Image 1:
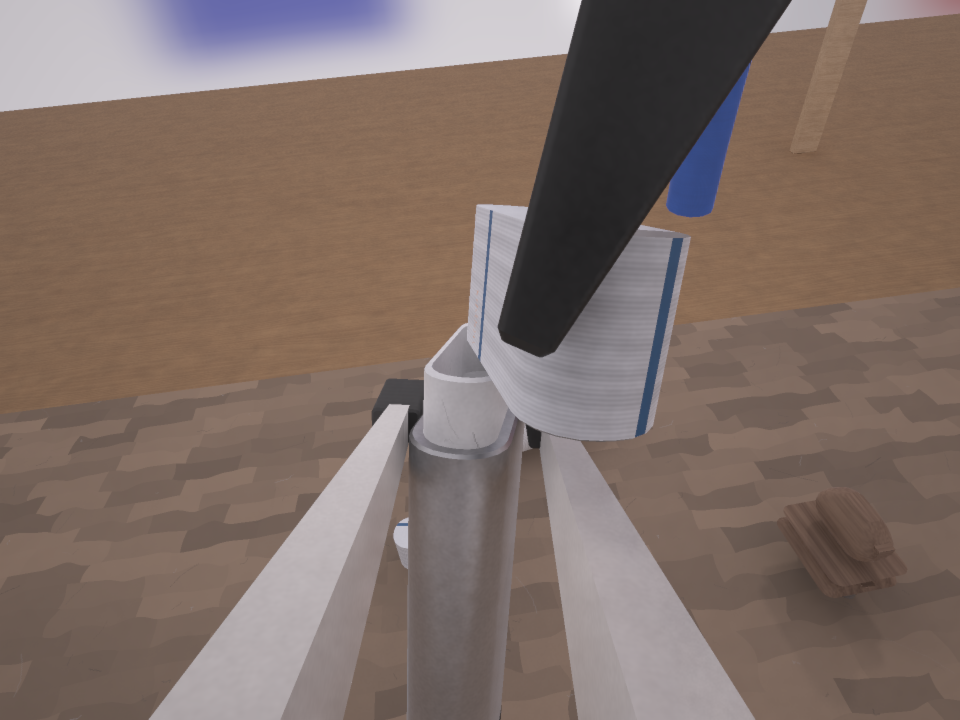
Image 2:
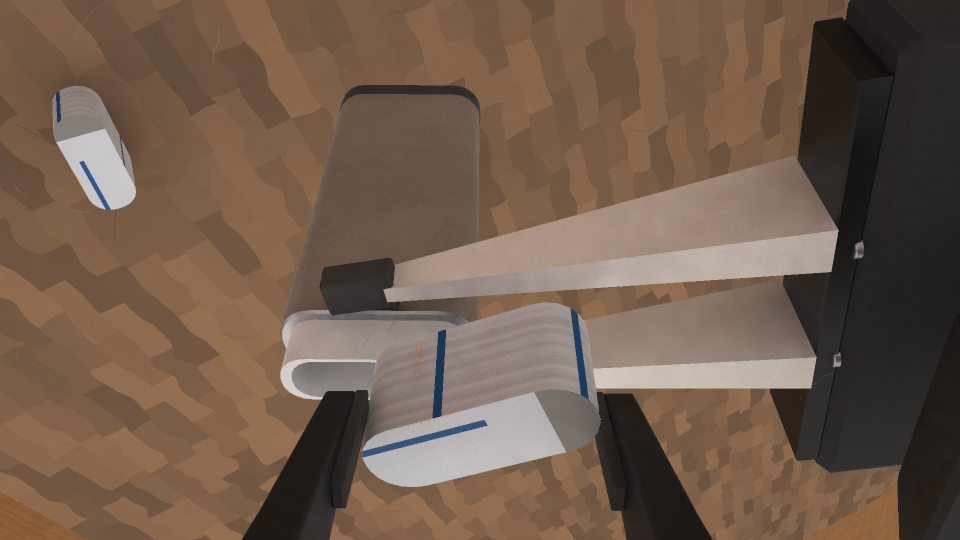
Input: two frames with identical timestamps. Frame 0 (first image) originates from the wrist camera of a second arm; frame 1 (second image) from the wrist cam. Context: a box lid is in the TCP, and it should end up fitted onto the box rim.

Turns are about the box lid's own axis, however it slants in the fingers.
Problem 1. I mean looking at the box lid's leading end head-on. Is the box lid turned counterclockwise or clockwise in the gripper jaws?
Clockwise
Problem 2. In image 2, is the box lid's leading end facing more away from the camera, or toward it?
Away
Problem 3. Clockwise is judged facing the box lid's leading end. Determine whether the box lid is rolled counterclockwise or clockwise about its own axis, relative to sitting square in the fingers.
Clockwise
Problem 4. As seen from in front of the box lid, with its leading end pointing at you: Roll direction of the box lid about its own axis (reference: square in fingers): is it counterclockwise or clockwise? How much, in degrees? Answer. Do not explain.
Clockwise, 22°
